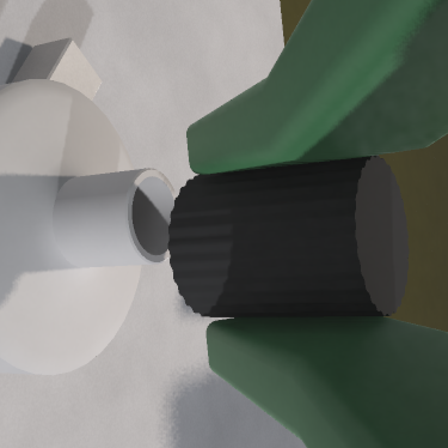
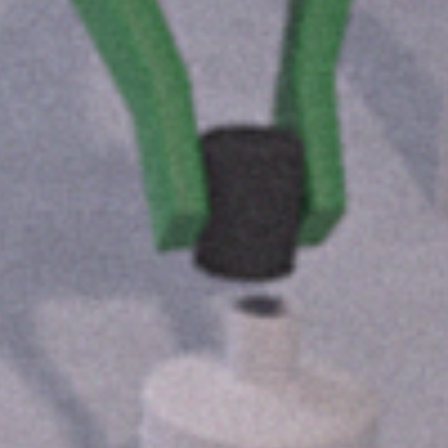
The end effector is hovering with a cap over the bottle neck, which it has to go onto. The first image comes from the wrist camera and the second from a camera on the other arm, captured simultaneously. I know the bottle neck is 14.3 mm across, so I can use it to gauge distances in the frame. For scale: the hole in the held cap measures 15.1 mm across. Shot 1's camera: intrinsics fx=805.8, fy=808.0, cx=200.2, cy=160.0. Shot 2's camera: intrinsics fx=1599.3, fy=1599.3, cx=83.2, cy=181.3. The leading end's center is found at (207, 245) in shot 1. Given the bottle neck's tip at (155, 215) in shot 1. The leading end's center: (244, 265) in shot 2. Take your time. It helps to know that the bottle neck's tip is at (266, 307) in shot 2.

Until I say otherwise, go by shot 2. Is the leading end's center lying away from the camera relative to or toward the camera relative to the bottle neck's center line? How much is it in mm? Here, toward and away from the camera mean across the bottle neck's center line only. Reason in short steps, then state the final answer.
Shot 2: leading end at (244, 265), bottle neck at (266, 307)
Shot 1: leading end at (207, 245), bottle neck at (155, 215)
Let g be the gap along the axis, d the offset away from shot 2's camera, and s the offset to the right in shot 2
s ≈ -4.7 mm
In shot 2 it looks 7.9 mm out along the axis: 0.93 g + 0.37 d = 7.9
In shot 1 it looks 7.0 mm out along the axis: 0.82 g - 0.55 d + 0.14 s = 7.0
Solving: g = 8.8 mm, d = -0.8 mm
Answer: toward, 0.8 mm
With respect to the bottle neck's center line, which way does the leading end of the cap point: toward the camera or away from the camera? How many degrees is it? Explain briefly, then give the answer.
If it were straight, the cap would be seen about 70° from end-on
It's seen about 70° from end-on
Its back end leans 70 - 70 = 0°
Answer: 0°
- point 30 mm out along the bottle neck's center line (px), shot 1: (346, 199)
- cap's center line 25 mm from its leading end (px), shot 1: (377, 235)
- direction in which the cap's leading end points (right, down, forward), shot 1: [-0.85, 0.10, 0.51]
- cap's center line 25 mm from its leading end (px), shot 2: (251, 142)
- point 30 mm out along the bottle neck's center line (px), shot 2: (275, 161)
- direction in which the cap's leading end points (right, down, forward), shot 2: [-0.03, 0.95, 0.30]
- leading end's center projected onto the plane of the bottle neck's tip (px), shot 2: (241, 306)
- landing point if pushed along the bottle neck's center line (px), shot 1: (156, 248)
